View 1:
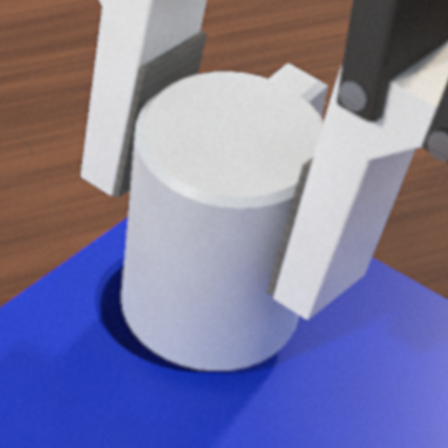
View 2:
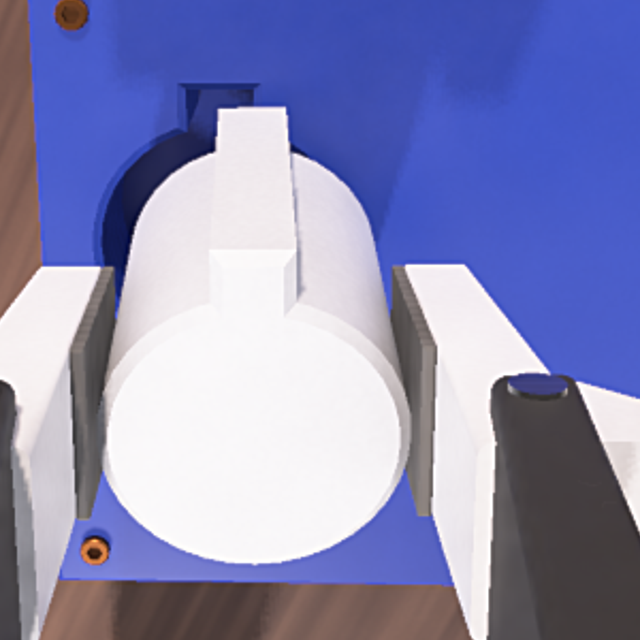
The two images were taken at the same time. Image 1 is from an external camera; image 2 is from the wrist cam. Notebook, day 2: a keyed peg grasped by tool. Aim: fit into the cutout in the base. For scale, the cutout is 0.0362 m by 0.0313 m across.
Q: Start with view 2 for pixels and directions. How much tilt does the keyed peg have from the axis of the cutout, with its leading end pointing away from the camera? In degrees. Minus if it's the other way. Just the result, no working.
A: -7

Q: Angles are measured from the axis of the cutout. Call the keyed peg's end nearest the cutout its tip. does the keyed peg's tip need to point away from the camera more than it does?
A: yes

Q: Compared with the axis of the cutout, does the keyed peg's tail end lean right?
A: yes

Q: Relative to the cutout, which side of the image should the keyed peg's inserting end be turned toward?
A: Right

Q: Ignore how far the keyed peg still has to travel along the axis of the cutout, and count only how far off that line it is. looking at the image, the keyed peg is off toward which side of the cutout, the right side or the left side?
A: the right side

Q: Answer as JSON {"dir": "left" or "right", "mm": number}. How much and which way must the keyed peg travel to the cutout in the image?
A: {"dir": "left", "mm": 4.3}
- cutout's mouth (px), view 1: (188, 306)
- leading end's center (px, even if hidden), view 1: (209, 305)
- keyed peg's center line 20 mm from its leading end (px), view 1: (220, 227)
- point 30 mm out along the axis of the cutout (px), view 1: (210, 173)
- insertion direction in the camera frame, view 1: [-0.06, 0.77, 0.64]
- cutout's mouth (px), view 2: (220, 247)
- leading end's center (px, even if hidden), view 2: (253, 256)
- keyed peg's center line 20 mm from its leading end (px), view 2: (253, 333)
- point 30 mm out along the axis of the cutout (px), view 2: (203, 335)
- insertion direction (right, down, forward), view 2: [0.02, -0.29, 0.96]
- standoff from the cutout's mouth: 3.1 mm
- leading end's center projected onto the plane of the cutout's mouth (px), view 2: (254, 249)
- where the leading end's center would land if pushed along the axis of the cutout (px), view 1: (207, 318)

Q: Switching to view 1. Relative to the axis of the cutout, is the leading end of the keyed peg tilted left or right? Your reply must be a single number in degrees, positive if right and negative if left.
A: 2

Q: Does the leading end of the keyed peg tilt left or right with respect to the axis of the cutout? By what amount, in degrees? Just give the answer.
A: 2° right

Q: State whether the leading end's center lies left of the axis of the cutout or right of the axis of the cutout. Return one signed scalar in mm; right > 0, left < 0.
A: 3.6

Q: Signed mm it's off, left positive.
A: -3.6 mm
